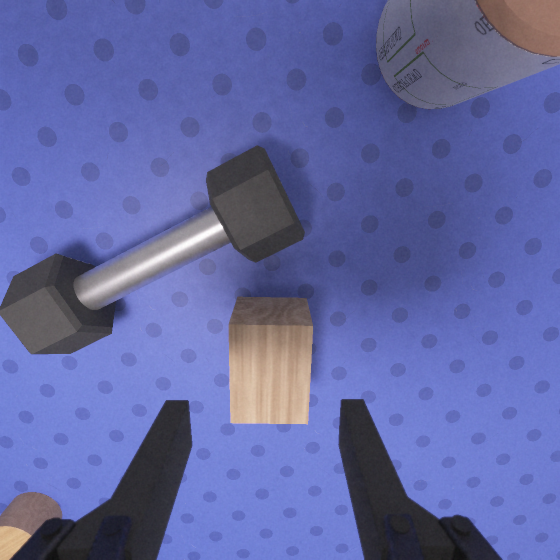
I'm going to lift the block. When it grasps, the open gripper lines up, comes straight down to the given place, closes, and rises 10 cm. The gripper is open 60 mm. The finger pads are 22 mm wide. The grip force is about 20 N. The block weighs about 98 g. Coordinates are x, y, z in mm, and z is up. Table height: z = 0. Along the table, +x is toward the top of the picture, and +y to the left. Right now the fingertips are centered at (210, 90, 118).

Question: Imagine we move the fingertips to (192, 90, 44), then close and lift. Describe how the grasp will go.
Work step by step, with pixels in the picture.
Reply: Open fingertips: (220, 368) and (317, 368)
Their height above the table: 44 mm
Way in: clear.
The fingers overlap it by 5 mm from their tips.
Width at the pads: 48 mm
Once gripped, the pads press on it head-on.
Weight: about 98 g
Center of mass: (270, 356), 3 mm horizontally from the middle of where it's gripped
The pads can hold that.
Answer: It's held firmly, and lifts cleanly.

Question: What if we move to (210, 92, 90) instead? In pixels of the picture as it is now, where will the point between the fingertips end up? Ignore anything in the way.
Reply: (261, 383)

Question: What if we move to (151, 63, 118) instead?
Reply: (324, 534)

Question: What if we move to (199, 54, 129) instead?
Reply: (356, 467)

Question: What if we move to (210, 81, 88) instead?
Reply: (284, 381)

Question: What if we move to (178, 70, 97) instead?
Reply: (308, 449)

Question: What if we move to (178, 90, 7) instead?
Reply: (270, 358)

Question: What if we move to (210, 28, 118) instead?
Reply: (418, 422)

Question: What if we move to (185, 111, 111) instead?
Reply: (218, 461)
